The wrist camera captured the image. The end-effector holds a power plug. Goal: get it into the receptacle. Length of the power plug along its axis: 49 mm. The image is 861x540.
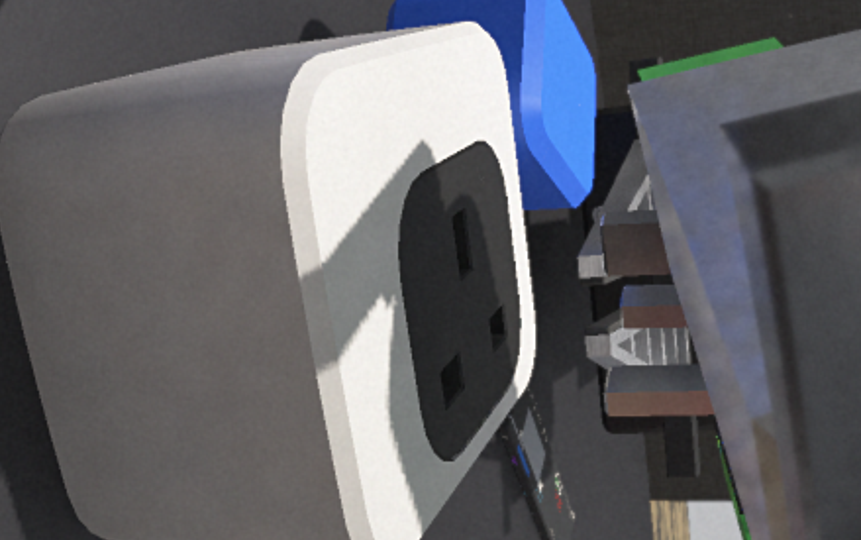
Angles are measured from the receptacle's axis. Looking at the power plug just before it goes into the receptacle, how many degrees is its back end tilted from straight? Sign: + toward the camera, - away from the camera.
-4°
